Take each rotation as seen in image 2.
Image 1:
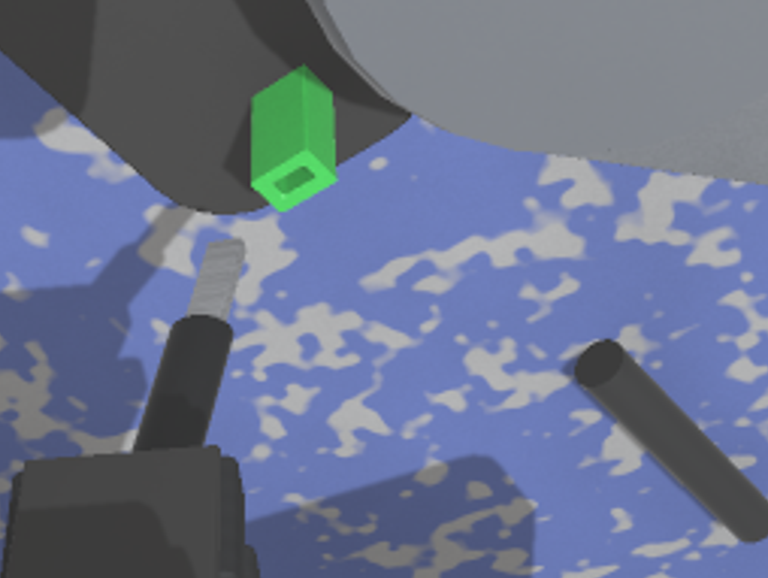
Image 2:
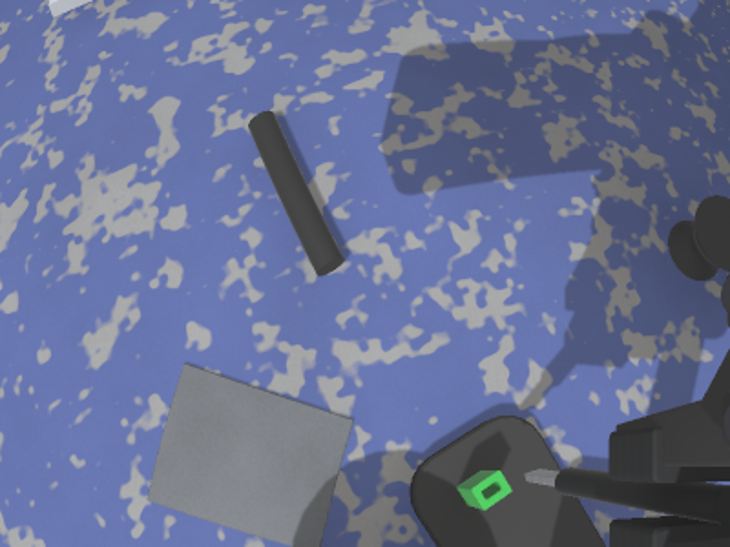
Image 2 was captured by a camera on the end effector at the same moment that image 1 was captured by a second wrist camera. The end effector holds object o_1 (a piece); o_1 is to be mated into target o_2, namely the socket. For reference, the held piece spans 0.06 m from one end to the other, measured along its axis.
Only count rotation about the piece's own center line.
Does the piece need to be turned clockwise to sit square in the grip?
yes
